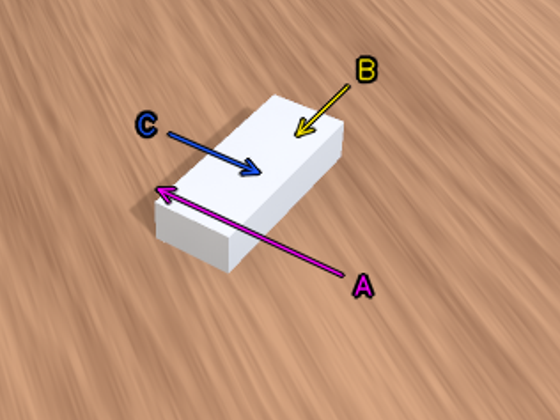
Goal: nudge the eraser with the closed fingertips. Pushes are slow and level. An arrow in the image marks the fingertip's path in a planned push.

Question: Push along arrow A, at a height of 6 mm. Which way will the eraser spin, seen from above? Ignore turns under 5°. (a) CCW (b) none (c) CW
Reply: c
